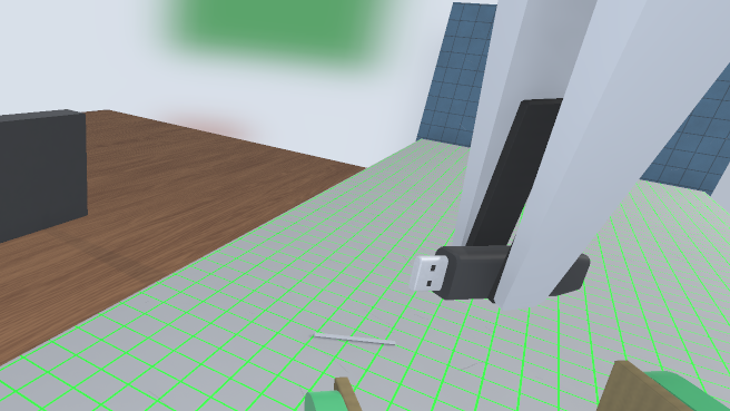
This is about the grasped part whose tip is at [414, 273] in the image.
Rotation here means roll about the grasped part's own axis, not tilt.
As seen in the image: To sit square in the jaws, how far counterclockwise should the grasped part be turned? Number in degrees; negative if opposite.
-13
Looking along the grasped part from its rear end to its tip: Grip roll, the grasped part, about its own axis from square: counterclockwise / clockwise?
Clockwise
